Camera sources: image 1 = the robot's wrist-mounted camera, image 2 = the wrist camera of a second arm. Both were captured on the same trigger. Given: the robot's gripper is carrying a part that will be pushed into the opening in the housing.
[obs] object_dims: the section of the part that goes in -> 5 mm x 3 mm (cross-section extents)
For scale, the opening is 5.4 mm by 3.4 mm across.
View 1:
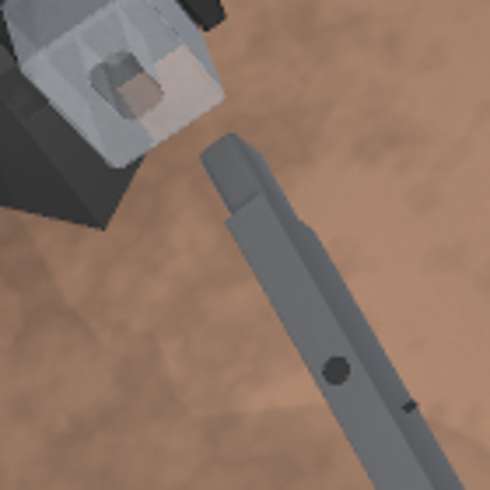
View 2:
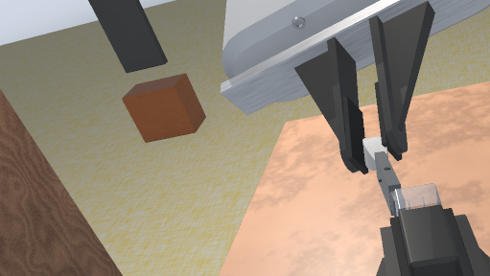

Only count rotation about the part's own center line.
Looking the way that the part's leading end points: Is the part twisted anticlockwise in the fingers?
Yes
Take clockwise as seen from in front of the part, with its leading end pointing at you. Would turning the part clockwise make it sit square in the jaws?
No
